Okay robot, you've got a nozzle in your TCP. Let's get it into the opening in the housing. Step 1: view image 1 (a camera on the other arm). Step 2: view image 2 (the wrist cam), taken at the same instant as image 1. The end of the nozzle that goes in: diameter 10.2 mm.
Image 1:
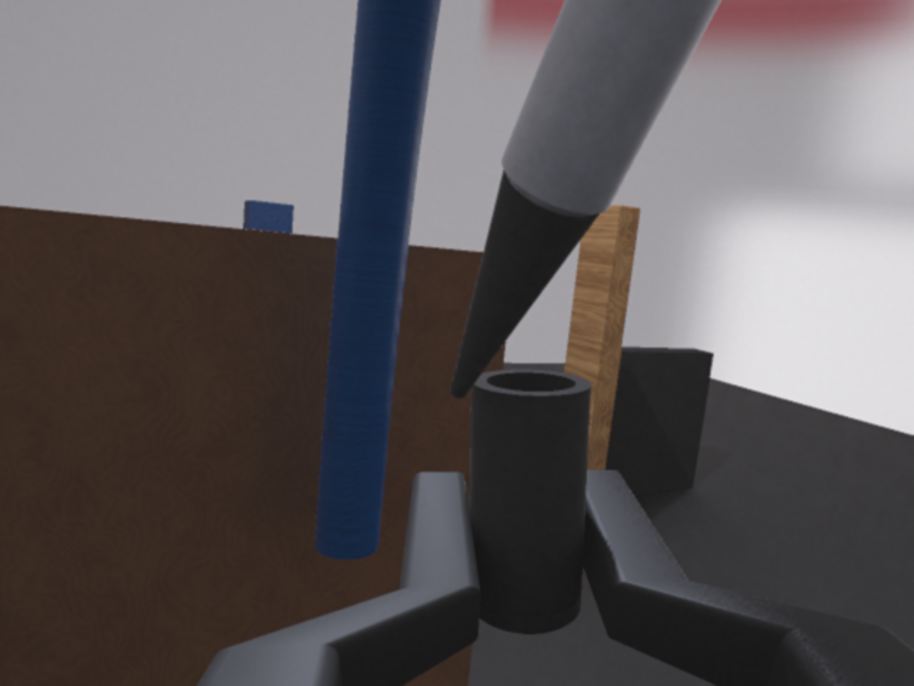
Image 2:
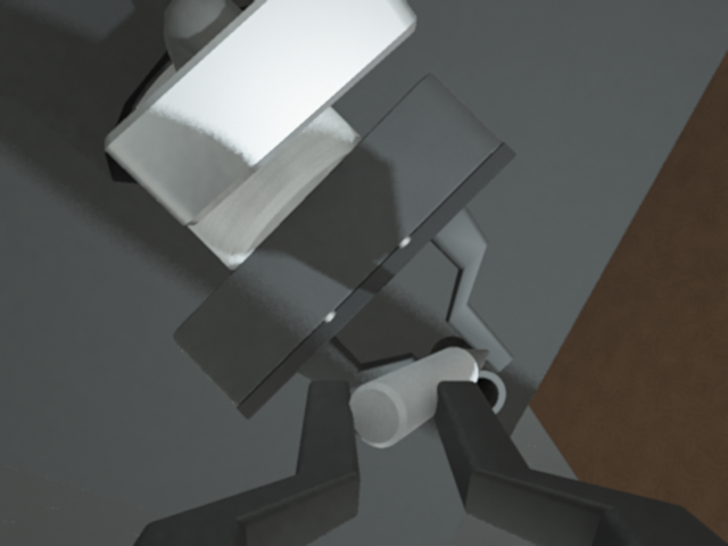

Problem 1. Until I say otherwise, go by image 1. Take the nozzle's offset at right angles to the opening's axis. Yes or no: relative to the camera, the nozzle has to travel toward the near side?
No
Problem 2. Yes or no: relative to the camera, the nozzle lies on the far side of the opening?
No
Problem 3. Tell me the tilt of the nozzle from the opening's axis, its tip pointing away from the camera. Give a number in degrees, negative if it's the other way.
29
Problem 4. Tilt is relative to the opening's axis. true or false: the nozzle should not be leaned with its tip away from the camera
true
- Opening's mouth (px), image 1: (530, 381)
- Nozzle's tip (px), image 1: (457, 392)
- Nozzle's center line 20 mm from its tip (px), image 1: (519, 260)
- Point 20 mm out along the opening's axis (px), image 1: (535, 233)
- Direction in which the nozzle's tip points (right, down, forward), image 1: [-0.32, 0.73, 0.61]
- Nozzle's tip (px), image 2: (486, 352)
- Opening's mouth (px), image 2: (479, 396)
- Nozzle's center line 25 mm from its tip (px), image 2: (460, 367)
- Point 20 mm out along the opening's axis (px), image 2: (502, 428)
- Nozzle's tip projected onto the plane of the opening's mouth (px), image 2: (485, 351)
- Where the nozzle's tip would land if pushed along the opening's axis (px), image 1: (457, 398)
